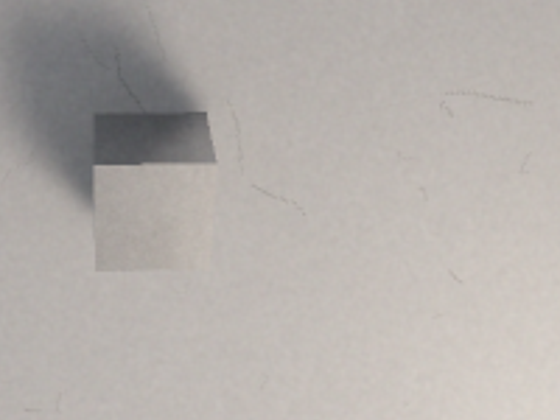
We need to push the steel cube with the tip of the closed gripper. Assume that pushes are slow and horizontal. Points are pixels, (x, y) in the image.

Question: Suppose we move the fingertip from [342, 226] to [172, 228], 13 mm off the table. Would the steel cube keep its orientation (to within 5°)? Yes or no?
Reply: No
